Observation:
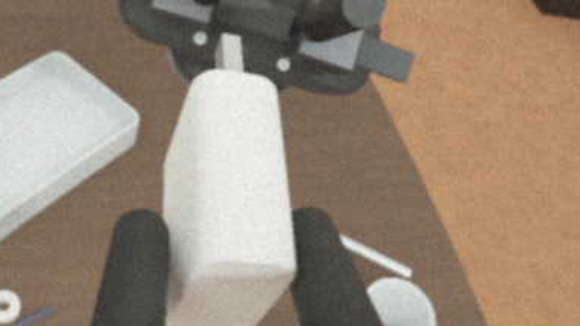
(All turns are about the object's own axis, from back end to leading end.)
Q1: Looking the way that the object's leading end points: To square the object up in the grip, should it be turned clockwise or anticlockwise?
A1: Anticlockwise

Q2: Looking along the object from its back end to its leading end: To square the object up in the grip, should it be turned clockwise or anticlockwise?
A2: Anticlockwise

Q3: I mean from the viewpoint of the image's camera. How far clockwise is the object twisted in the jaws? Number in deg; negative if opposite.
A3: 14

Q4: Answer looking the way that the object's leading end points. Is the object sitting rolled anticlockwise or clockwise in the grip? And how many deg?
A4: Clockwise, 14°
